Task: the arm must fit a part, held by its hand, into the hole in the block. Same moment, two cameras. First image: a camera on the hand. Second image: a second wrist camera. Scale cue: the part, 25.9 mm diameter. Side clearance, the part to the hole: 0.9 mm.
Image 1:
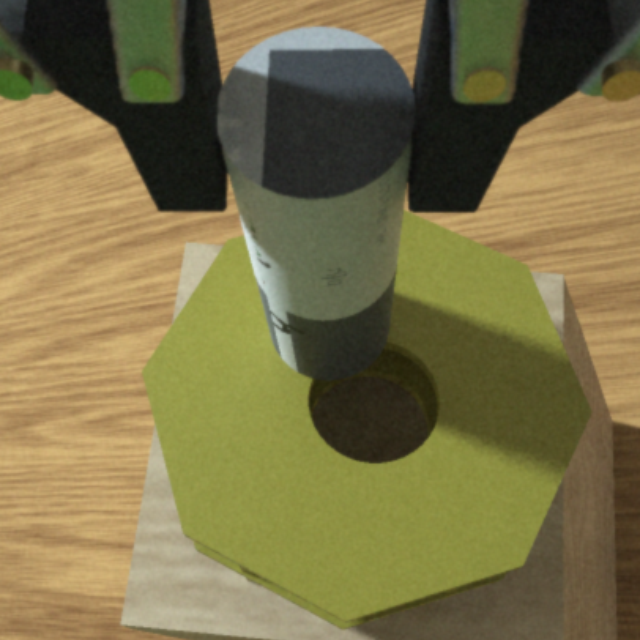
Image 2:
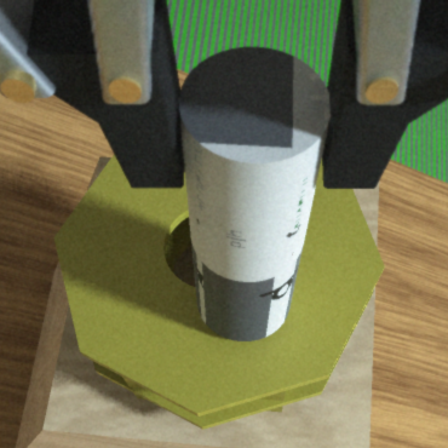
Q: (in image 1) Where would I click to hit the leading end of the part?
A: (329, 323)
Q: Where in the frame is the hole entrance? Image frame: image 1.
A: (374, 400)
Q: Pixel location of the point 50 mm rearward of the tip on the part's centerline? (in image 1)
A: (320, 196)
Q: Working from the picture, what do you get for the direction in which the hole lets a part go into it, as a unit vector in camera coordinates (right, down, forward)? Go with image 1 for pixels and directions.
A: [0.00, 0.31, 0.95]
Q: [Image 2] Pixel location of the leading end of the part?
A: (243, 299)
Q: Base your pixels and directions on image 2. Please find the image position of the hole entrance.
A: (211, 245)
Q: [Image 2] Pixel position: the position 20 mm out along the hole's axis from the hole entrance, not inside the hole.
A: (206, 206)
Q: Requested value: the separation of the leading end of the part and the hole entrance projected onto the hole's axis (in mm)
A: 1.2 mm
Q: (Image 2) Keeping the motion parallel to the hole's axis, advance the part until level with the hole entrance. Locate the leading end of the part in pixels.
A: (243, 300)
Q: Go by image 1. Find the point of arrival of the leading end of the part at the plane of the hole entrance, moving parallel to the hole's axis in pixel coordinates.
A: (329, 325)
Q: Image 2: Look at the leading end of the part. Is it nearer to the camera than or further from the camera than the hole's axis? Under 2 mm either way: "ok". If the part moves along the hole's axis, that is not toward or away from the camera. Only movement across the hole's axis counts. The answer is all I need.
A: nearer
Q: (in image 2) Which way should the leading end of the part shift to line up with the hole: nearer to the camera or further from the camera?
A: further
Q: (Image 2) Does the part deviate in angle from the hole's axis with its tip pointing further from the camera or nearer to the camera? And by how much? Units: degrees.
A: nearer, 4°
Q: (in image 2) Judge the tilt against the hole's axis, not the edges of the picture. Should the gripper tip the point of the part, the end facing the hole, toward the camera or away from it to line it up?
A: Away from it
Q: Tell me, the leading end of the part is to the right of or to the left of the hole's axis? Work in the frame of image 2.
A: right
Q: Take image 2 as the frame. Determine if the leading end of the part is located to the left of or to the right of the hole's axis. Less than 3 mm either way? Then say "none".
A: right
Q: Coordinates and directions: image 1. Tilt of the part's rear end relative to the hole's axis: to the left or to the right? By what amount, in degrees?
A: left, 2°
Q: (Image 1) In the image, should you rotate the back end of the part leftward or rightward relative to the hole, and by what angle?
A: Rightward, 2°
